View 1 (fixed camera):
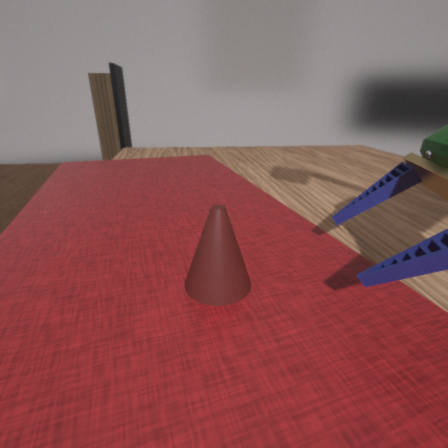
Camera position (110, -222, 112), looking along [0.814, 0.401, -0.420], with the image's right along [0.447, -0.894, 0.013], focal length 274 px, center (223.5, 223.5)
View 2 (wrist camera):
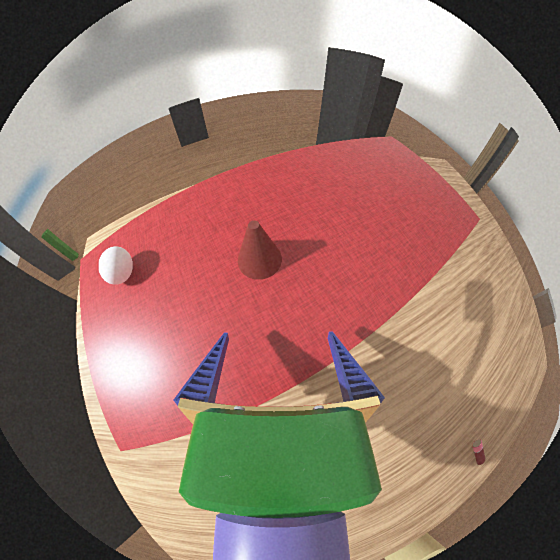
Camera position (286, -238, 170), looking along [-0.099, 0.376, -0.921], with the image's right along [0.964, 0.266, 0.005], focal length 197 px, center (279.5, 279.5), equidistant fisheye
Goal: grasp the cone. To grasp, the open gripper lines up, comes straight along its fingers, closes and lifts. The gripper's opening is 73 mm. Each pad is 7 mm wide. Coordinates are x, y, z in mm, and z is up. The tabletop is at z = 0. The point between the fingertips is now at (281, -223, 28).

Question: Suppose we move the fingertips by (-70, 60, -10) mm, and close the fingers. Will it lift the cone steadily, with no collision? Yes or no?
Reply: No

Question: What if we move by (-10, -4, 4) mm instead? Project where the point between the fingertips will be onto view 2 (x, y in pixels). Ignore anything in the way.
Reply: (262, 337)

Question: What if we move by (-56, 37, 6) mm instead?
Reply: (223, 269)

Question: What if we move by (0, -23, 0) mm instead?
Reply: (269, 367)
